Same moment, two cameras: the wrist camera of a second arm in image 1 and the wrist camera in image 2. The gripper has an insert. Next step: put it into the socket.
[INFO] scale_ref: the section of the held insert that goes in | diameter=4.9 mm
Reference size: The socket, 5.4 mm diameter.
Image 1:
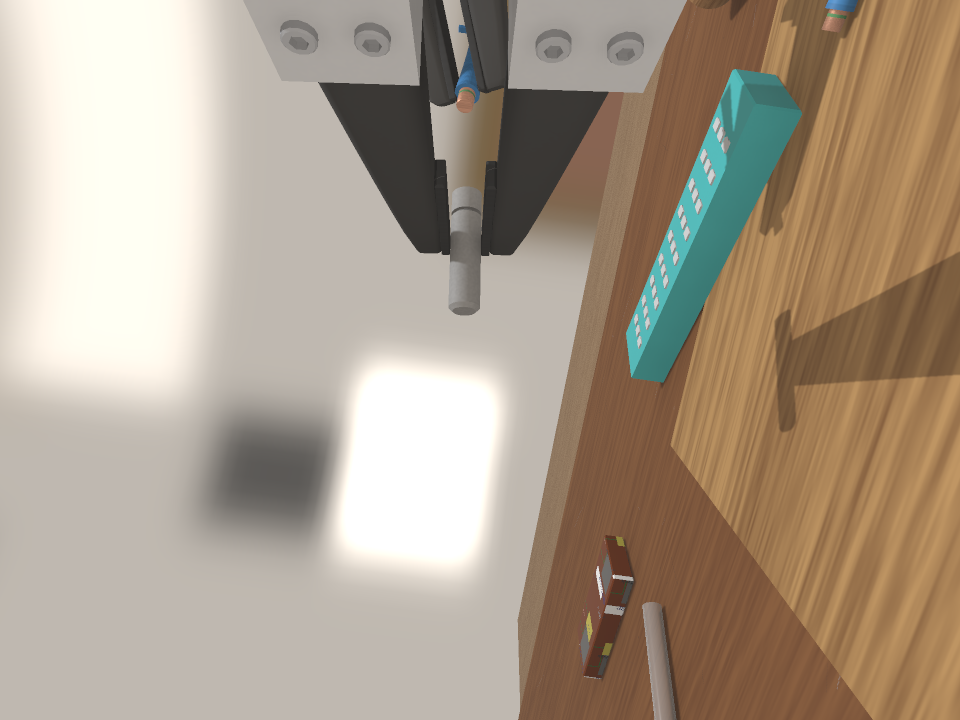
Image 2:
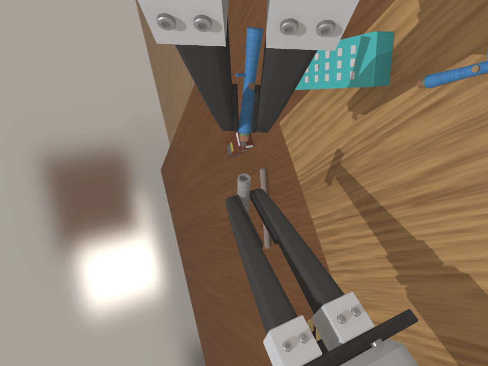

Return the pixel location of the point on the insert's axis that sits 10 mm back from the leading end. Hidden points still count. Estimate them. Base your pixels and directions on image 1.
(469, 82)
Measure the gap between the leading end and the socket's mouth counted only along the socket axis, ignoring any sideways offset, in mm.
29
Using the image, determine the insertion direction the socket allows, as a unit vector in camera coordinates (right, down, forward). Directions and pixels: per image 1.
[-0.01, 0.96, -0.30]
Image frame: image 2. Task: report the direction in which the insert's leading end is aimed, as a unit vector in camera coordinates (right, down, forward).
[-0.10, 0.83, 0.56]
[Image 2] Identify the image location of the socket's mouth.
(244, 178)
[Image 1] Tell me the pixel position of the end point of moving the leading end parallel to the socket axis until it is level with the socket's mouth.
(462, 193)
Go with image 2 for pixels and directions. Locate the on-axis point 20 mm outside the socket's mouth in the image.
(245, 151)
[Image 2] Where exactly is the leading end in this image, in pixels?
(243, 139)
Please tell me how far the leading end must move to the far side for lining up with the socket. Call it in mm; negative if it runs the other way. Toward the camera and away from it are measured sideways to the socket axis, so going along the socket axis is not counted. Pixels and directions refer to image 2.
1
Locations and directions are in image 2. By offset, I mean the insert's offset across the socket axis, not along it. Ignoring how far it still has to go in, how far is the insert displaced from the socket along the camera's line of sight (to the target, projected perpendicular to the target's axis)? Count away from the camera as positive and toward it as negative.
-1 mm
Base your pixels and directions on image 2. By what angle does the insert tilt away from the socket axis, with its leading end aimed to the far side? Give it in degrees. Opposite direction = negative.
-11
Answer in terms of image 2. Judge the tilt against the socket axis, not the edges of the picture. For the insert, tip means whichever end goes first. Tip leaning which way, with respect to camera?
Toward the camera.
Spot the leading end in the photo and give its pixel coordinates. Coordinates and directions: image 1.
(464, 106)
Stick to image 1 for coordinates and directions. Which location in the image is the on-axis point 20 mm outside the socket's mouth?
(468, 133)
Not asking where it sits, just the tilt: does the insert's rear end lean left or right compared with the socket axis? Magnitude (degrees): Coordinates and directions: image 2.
4° right
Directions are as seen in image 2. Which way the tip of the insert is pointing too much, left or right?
It points too much to the left.
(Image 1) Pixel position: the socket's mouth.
(466, 195)
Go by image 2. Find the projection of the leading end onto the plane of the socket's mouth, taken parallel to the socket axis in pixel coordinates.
(242, 179)
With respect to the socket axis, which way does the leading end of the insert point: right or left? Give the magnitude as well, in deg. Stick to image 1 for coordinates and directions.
8° left
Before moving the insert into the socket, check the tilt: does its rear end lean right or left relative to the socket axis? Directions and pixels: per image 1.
Right
